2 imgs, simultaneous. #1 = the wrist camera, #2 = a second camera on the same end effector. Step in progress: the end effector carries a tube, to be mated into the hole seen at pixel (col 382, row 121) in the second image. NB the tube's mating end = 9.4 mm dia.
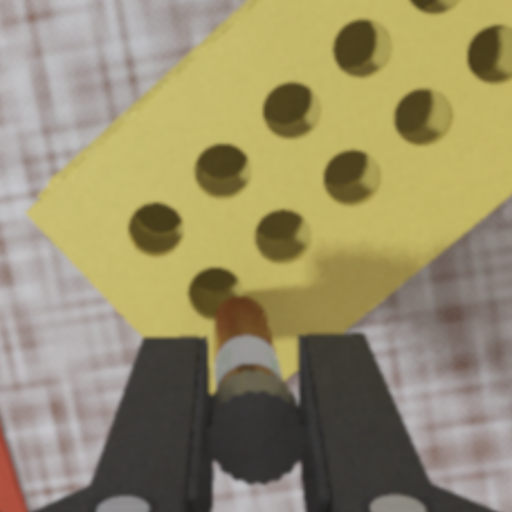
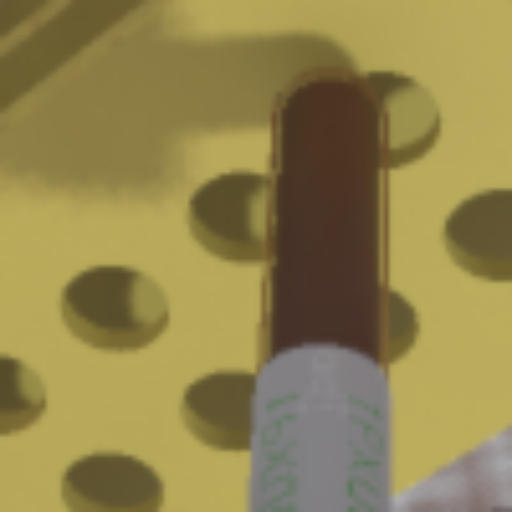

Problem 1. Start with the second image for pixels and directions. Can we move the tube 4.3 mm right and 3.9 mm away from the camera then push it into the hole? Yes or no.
No. Swing the tube's rear end 6 degrees toward the camera, pivoting on its tip. Then make that move, and slide it straight in.
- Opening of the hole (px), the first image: (215,293)
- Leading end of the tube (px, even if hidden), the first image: (240,321)
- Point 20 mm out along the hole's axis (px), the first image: (216,330)
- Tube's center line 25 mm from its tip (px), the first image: (245,357)
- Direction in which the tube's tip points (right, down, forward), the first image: [0.07, -0.10, 0.99]
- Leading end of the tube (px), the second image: (330,106)
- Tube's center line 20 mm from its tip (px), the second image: (325,280)
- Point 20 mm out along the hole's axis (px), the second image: (384,271)
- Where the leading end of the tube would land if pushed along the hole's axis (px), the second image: (330,82)
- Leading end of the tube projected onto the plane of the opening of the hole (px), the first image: (240,314)
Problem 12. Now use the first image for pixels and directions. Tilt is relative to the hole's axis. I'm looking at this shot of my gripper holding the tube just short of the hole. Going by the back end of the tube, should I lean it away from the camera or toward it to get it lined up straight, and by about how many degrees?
Away from the camera, 6°
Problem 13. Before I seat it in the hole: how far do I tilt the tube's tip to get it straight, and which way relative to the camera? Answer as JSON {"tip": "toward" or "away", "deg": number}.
{"tip": "toward", "deg": 6}
